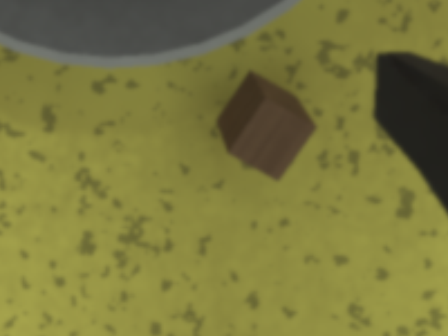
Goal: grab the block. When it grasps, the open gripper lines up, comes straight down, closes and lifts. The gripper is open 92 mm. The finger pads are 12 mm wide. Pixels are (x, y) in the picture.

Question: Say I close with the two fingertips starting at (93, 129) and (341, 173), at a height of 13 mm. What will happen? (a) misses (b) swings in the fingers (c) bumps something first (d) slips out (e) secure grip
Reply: d
